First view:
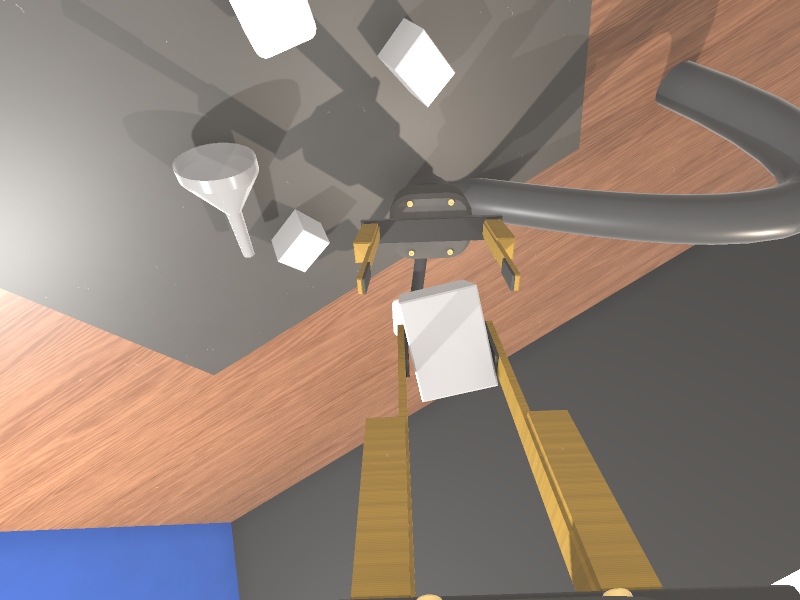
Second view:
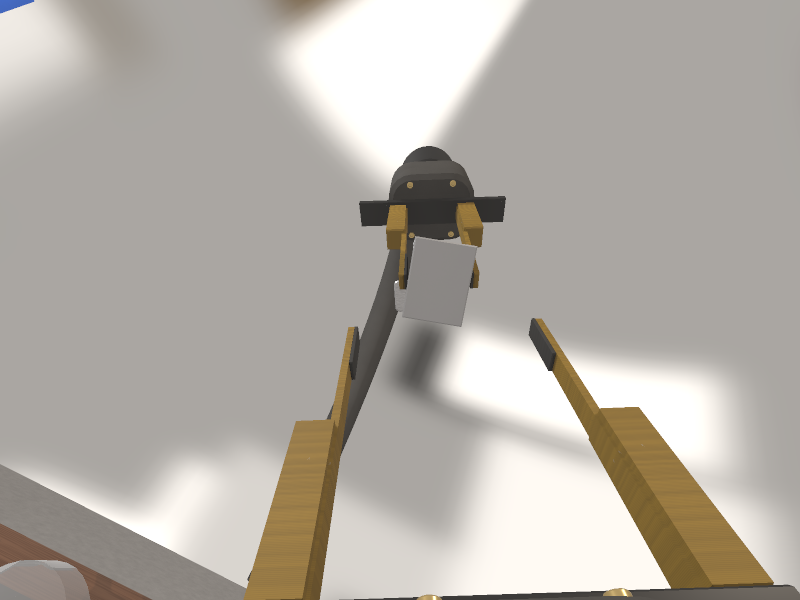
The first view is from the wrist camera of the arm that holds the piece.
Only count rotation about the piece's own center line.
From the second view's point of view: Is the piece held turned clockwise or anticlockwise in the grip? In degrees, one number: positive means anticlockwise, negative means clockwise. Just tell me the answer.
-11

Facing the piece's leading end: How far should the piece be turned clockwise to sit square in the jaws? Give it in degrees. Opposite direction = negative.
-11

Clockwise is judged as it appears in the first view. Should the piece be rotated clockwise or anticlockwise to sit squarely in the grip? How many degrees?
11 deg clockwise

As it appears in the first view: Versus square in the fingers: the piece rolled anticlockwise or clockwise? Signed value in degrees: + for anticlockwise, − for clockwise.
11
